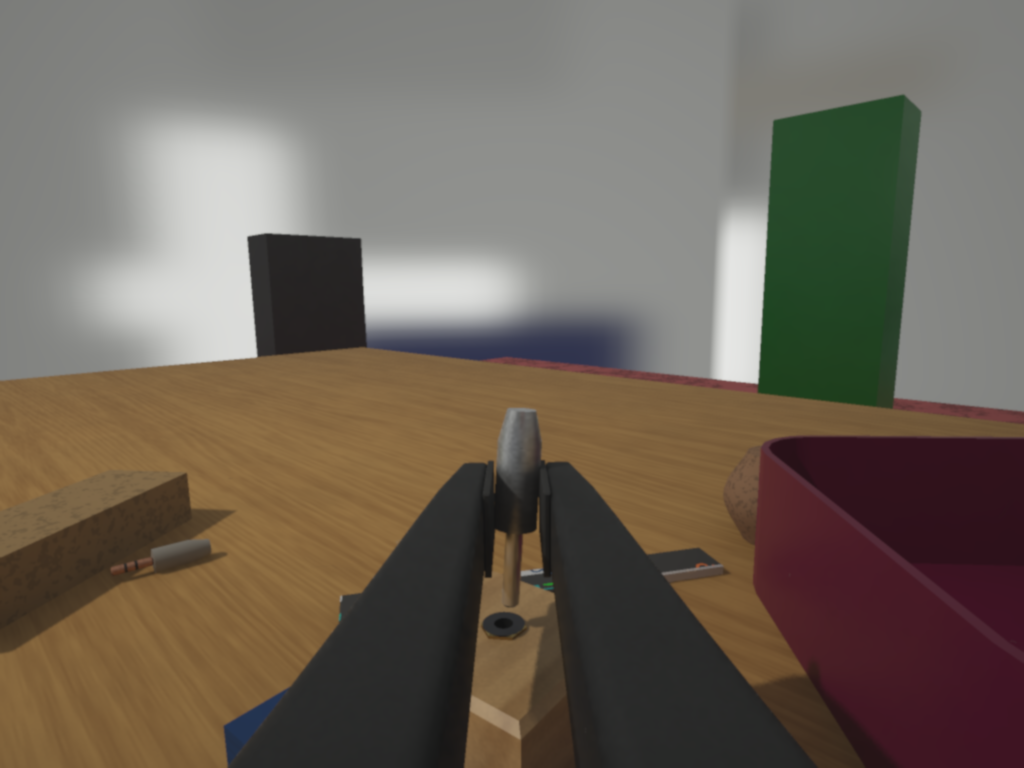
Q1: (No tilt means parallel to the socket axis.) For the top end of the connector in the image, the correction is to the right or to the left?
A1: left

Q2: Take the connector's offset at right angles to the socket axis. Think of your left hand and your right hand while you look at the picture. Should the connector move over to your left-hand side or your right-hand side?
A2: It should move over to the left-hand side.

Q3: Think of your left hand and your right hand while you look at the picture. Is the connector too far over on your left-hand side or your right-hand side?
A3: It's too far over on the right-hand side.

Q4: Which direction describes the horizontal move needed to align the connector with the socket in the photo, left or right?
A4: Left

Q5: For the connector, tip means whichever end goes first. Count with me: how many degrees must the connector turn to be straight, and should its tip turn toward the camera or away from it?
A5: 5 degrees, away from the camera.
